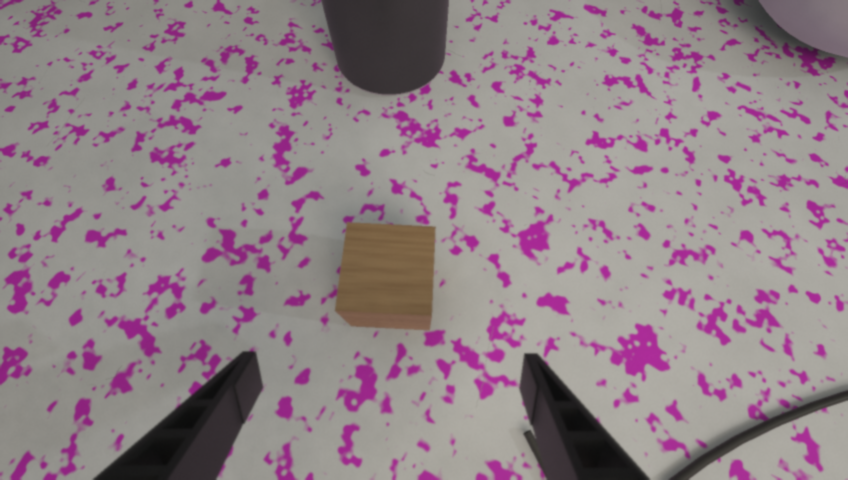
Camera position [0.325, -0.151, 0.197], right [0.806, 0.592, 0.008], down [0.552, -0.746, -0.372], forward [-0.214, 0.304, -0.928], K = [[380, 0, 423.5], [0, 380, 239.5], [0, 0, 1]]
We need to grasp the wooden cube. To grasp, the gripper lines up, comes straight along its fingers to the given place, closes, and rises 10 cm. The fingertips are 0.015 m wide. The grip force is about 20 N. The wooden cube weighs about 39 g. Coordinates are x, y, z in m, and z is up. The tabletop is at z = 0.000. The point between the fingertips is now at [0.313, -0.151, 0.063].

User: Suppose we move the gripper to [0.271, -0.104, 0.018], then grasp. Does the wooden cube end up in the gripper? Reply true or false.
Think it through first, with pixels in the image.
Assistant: Open fingertips: [303, 243] and [475, 244]
Their height above the table: 0.018 m
Way in: clear.
The fingers overlap it by 0.040 m from their tips.
Width at the pads: 0.039 m
Once gripped, the pads press on it head-on.
Weight: about 39 g
Center of mass: [390, 279]
The pads can hold that.
Answer: true
